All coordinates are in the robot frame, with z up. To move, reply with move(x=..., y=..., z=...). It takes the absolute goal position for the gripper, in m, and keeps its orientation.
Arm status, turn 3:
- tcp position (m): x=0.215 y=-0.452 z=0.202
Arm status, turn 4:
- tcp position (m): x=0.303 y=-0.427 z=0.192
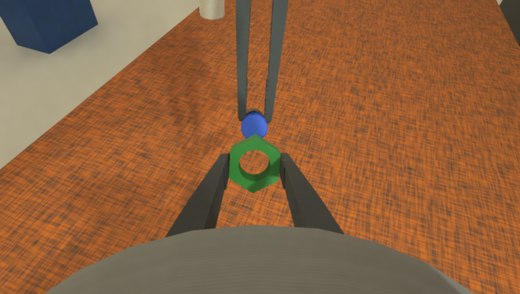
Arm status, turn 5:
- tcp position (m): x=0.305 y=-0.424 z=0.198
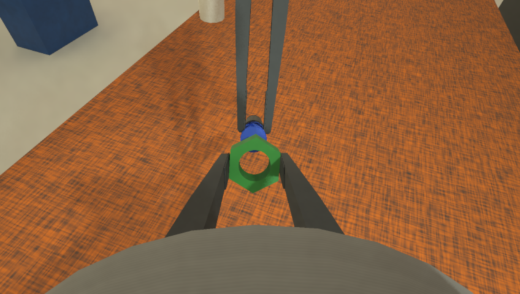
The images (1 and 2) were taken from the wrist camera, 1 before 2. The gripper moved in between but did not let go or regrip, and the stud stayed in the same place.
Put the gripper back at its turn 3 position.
move(x=0.215, y=-0.452, z=0.202)
